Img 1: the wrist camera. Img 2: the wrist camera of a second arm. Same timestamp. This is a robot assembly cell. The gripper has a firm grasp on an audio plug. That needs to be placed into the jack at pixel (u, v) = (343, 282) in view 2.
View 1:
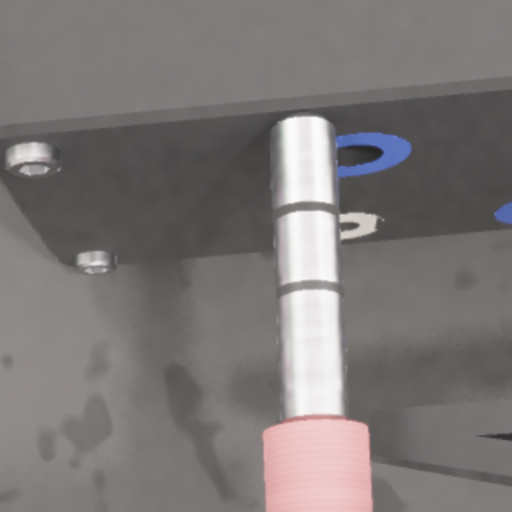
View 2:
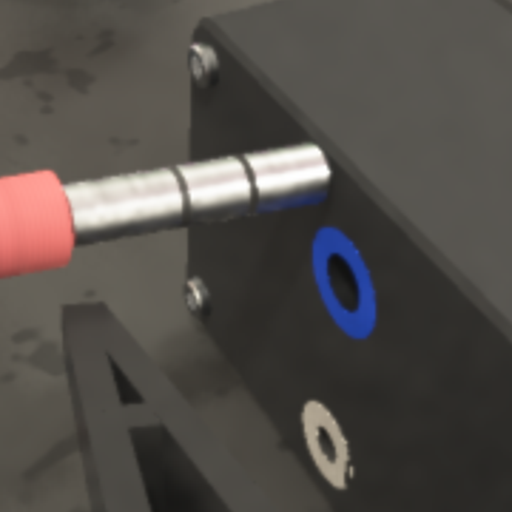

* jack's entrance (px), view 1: (351, 155)
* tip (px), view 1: (302, 123)
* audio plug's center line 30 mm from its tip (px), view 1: (315, 431)
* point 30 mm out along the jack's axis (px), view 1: (376, 441)
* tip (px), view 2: (321, 171)
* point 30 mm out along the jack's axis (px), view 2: (86, 361)
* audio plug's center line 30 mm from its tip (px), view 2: (55, 218)
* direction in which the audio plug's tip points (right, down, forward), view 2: [0.96, -0.14, 0.25]
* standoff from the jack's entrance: 0 mm
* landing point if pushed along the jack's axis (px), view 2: (324, 170)
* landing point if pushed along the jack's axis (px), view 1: (301, 119)
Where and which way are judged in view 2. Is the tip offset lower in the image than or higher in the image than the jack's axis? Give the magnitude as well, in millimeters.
higher, 12 mm
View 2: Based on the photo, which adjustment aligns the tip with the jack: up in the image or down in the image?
down
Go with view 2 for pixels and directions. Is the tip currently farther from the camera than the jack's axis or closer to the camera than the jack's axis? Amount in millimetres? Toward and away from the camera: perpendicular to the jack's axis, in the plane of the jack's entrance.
closer, 4 mm
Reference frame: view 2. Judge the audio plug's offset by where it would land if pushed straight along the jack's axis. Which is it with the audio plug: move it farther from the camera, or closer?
Move it farther from the camera, 4 mm.
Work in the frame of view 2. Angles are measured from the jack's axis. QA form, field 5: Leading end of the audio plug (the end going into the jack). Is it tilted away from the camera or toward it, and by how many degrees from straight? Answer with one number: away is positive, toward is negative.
2°
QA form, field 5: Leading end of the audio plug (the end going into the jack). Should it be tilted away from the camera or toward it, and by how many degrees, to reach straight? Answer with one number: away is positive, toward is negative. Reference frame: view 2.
-2°
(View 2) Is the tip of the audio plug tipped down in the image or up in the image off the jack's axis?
down
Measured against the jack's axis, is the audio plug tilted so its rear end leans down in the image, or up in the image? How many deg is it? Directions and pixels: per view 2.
up, 5 degrees
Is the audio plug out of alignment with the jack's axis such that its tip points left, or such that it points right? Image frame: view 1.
right
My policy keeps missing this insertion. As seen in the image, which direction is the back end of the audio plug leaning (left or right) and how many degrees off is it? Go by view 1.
Left, 2 degrees
